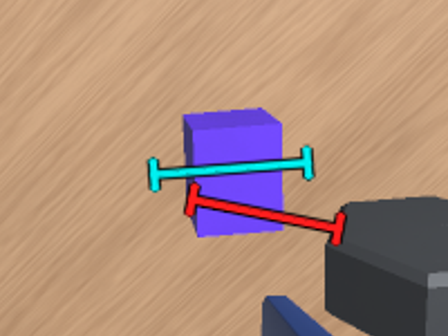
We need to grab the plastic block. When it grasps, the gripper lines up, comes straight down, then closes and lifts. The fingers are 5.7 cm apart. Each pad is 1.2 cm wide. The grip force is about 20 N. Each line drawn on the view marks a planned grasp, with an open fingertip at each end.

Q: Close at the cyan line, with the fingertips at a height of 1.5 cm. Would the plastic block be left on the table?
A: No
